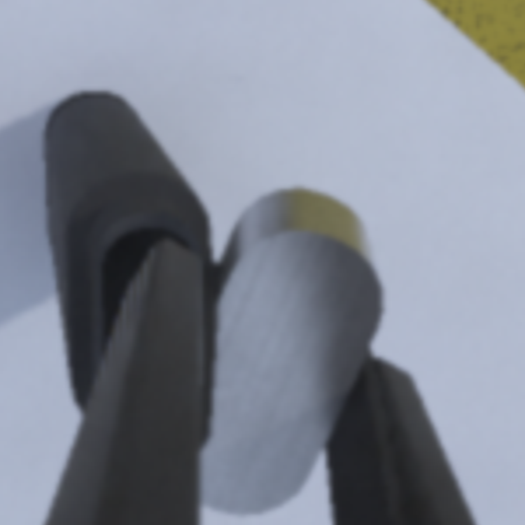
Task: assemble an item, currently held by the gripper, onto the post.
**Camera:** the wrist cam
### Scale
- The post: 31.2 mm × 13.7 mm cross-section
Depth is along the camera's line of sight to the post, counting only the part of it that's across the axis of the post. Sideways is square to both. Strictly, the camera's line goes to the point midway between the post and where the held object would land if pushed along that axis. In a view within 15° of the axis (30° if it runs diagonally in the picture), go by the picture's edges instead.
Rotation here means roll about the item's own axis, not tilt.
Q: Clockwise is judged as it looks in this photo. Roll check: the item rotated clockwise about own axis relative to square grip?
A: No
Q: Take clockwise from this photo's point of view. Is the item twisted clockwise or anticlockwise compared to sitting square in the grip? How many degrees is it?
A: Anticlockwise, 8°
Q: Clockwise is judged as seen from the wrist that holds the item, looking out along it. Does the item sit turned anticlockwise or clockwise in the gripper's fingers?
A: Anticlockwise
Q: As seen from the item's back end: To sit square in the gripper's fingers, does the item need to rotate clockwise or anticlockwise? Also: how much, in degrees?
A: Clockwise, 8°
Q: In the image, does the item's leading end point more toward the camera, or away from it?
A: Away
